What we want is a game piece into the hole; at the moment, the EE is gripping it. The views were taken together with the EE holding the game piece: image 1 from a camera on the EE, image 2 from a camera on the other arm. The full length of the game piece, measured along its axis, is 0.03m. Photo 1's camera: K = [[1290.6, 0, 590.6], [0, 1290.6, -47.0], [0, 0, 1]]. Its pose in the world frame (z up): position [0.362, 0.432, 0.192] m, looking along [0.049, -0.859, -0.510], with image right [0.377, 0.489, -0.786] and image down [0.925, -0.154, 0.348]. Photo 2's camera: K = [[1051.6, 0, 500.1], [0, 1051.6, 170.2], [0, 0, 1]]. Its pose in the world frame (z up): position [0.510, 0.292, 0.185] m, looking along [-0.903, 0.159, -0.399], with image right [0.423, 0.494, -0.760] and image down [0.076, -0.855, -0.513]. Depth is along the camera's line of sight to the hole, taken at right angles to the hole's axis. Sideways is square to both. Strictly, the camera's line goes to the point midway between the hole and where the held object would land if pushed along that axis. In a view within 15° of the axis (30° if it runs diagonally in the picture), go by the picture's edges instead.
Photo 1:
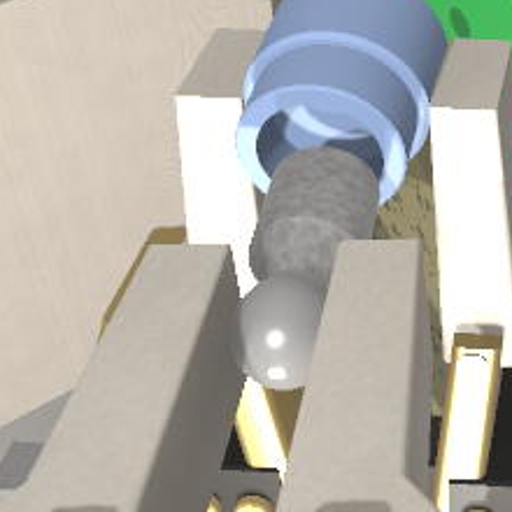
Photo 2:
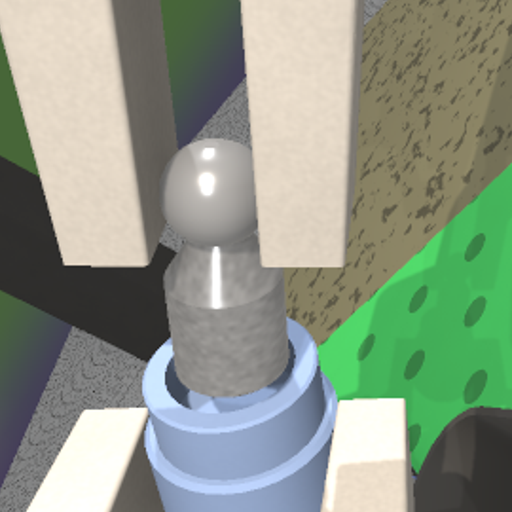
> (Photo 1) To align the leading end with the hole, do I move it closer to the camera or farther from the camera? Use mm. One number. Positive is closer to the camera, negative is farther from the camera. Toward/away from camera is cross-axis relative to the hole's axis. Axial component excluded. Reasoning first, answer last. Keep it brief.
Photo 1: leading end at (326, 187), hole at (319, 155)
Photo 2: leading end at (233, 362), hole at (230, 365)
Let g be the gap along the axis, d the offset away from photo 1's camera, and s the offset to the right in photo 1
s ≈ 2.1 mm
In photo 1 it looks 3.4 mm out along the axis: 0.69 g + 0.72 d - 0.01 s = 3.4
In photo 2 it looks 0.2 mm out along the axis: 0.74 g - 0.52 d - 0.42 s = 0.2
Solving: g = 2.9 mm, d = 2.0 mm
Answer: 2.0
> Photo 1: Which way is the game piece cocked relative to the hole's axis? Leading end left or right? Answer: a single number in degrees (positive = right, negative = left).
-3
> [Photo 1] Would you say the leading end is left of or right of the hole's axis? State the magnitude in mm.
right, 2.1 mm
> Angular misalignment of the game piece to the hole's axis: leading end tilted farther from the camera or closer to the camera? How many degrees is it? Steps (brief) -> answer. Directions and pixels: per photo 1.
Leading end at (326, 187)
20 mm back along its center line: (294, 304)
If it were straight, that would be at (282, 313)
The difference has a component of 11.2 px closer to the camera
At about 6.21 px/mm, that's 11.2 / 6.21 = 1.8 mm
Its tail end leans asin(1.8 / 20) = 5° that way, so its leading end points farther from the camera
Answer: farther, 5°
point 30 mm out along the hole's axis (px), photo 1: (249, 348)
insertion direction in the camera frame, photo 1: [0.06, -0.53, 0.84]
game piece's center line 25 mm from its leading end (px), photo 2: (215, 183)
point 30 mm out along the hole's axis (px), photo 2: (184, 162)
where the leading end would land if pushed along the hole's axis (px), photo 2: (237, 380)
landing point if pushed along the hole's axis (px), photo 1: (331, 171)
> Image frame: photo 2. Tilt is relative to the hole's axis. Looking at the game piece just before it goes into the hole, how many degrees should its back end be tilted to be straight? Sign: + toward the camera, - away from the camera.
+2°
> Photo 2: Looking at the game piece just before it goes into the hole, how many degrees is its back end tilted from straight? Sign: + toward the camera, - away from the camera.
-2°
